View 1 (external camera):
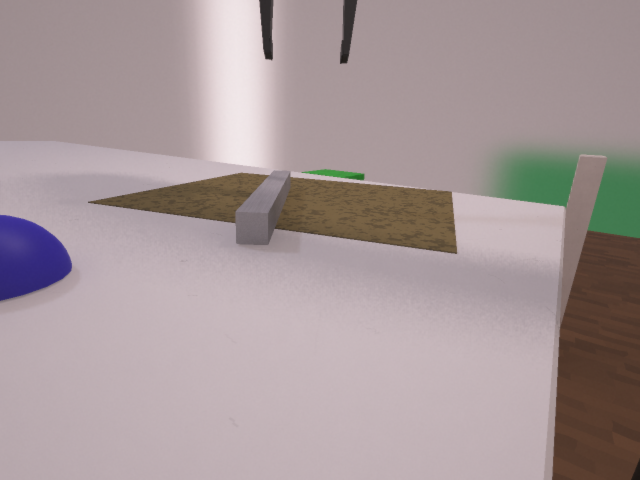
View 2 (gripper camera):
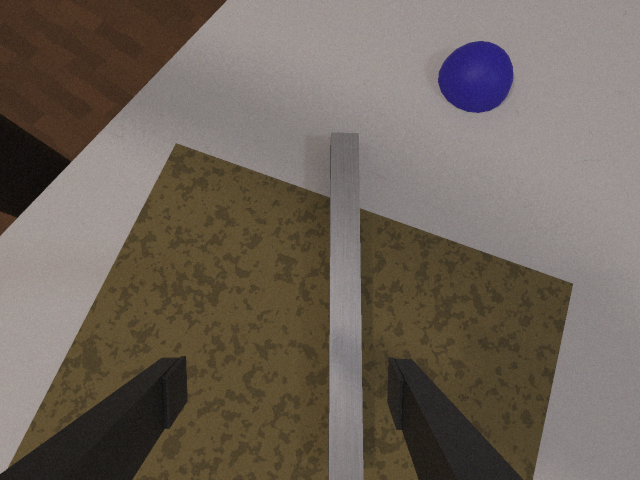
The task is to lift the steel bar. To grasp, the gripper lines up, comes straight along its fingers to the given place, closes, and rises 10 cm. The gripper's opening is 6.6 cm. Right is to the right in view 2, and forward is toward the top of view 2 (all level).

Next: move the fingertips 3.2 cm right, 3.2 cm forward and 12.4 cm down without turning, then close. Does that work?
Yes

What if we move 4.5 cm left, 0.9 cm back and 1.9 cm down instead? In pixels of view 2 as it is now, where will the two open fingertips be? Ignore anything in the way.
[82, 397] and [258, 398]

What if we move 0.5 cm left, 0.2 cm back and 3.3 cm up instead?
[115, 403] and [390, 405]
